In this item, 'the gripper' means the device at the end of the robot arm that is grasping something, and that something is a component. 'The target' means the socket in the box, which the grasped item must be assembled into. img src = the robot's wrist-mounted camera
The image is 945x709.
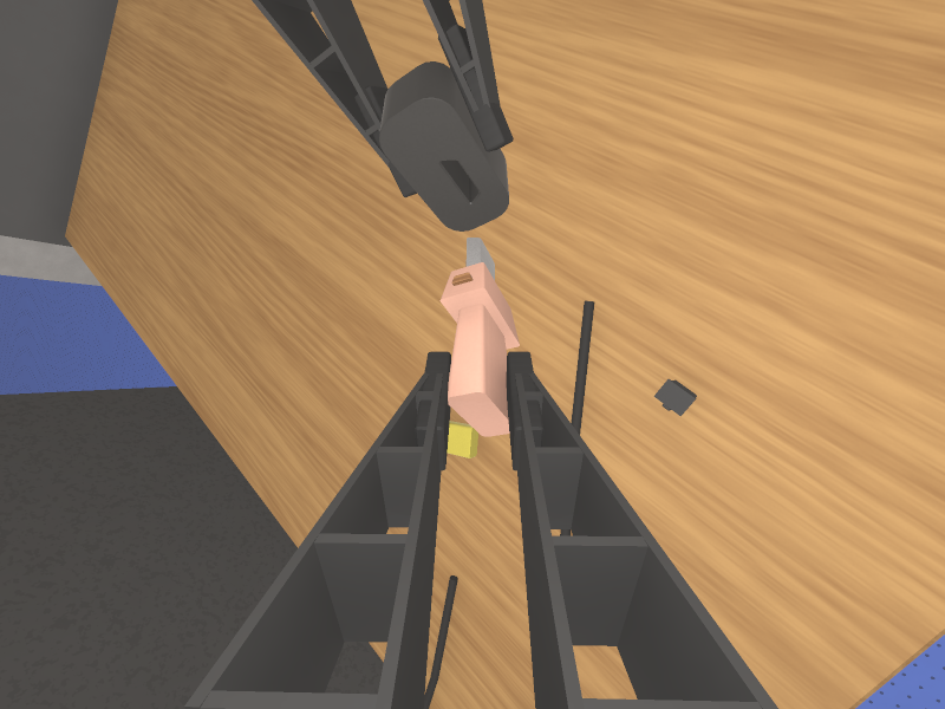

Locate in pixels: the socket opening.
(462, 180)
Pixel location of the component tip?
(482, 252)
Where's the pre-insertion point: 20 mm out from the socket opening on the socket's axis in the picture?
(462, 226)
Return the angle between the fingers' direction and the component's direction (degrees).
26°
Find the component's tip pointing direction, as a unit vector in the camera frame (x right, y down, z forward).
[0.01, -0.86, 0.52]
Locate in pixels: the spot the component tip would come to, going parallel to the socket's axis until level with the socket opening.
(481, 232)
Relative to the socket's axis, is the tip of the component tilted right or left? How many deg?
Right, 1°
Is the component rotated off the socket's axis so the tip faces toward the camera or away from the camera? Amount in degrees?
Toward, 1°
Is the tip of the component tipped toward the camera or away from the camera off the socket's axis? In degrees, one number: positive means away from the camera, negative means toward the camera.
-1
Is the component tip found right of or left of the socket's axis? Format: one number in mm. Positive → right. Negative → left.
5.8
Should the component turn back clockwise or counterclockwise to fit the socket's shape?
counterclockwise
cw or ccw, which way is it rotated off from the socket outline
cw
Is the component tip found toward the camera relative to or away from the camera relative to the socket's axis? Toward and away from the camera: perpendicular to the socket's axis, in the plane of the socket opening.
Away
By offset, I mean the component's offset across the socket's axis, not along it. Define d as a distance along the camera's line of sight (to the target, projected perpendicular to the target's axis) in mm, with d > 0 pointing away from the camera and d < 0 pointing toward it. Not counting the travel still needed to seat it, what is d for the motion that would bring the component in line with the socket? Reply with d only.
-20.7
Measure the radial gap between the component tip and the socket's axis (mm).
21.5 mm
